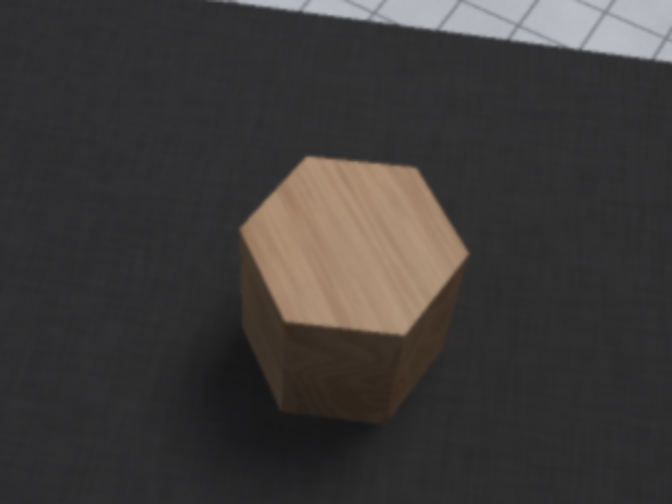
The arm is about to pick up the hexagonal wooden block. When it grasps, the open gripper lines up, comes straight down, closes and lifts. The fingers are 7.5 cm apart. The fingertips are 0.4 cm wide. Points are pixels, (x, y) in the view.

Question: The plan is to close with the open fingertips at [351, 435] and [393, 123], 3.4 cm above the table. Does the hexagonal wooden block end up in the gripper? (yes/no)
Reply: yes
